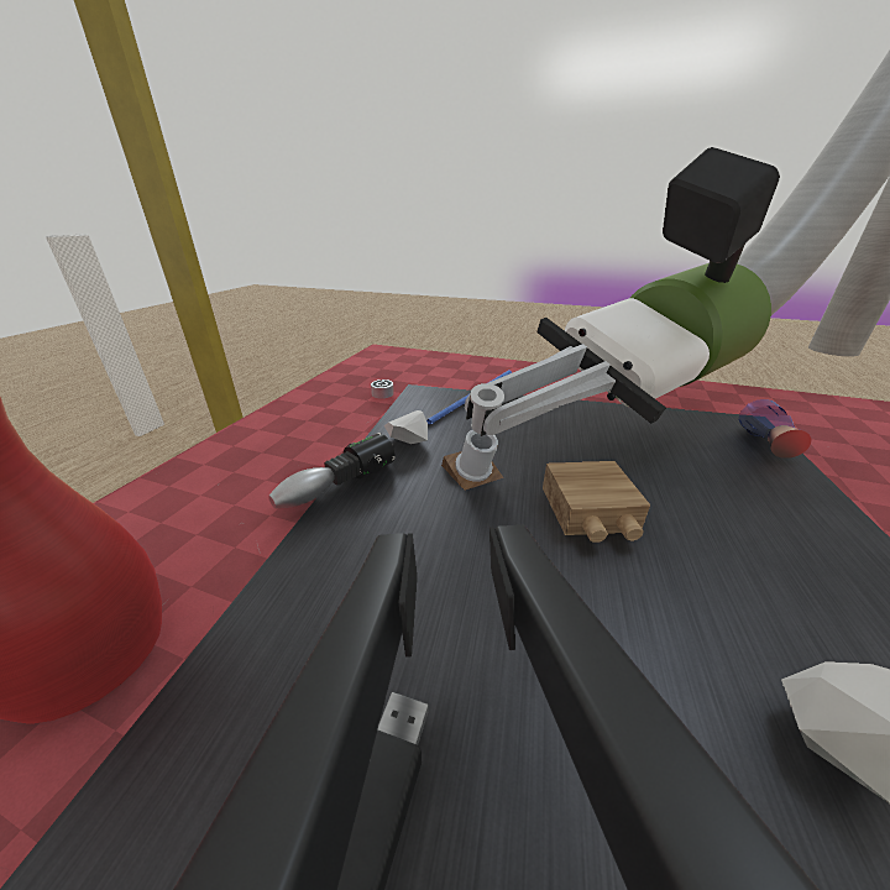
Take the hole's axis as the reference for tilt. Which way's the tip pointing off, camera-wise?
Away from the camera.
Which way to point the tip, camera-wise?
Toward the camera.
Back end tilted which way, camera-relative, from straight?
Toward the camera.
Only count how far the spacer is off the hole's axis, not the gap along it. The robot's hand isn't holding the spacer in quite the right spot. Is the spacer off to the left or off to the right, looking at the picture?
It's off to the left.
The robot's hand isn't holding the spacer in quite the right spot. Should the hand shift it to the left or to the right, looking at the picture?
It should shift it to the right.
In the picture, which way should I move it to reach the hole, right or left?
right
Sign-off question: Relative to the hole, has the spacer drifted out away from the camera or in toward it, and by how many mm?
In toward the camera, 2.1 mm
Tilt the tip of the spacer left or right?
Left
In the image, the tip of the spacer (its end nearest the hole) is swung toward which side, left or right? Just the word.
right
